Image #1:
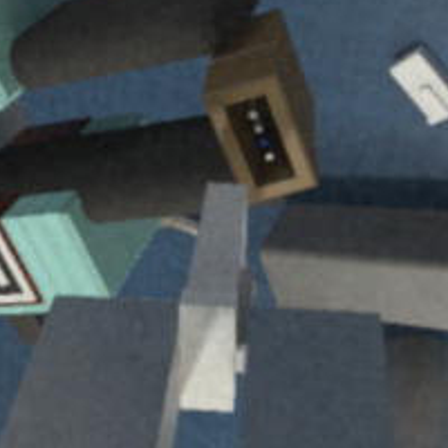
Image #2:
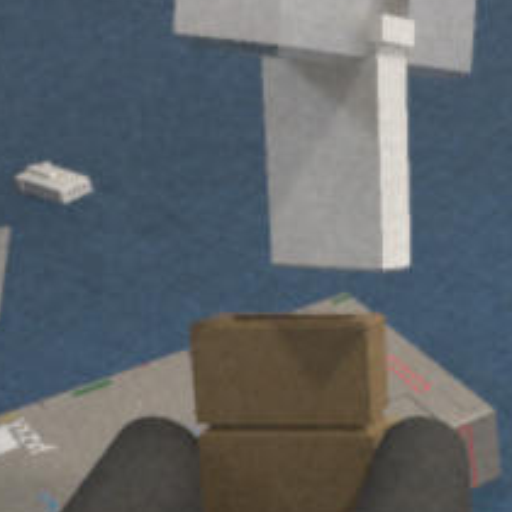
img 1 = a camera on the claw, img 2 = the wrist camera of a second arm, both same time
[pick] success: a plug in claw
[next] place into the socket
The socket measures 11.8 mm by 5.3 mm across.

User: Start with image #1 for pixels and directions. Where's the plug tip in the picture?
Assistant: (227, 222)
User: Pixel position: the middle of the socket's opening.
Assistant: (260, 142)
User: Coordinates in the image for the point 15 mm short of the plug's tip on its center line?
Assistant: (213, 318)
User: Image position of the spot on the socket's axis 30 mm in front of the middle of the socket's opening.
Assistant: (244, 330)
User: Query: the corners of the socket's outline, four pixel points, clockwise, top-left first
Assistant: (222, 106), (265, 93), (297, 177), (256, 188)
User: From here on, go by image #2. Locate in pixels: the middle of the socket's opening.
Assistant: (289, 317)
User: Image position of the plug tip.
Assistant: (341, 267)
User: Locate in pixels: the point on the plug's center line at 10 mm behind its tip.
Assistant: (336, 147)
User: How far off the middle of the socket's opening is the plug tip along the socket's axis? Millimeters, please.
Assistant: 5 mm
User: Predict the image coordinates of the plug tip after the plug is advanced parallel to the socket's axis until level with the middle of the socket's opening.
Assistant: (344, 324)
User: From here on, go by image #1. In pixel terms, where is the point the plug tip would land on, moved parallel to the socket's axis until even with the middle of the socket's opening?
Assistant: (230, 198)
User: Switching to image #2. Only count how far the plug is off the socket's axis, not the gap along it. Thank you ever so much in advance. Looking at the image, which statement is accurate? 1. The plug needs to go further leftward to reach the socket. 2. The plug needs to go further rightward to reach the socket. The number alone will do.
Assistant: 1
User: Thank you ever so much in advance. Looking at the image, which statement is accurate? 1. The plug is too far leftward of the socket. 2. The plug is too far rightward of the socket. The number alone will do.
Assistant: 2
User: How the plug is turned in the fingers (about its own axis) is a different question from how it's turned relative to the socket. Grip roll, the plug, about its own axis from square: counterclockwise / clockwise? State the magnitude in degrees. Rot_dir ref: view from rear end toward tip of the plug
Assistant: 0°
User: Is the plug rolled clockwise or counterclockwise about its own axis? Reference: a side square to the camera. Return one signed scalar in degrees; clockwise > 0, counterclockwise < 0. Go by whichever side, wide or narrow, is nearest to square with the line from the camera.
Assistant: 32
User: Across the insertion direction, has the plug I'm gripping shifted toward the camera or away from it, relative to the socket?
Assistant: It has shifted toward the camera.
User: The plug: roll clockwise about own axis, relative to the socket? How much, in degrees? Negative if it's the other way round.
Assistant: 21
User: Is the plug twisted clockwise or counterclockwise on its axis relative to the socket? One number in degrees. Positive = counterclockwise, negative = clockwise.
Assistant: -21
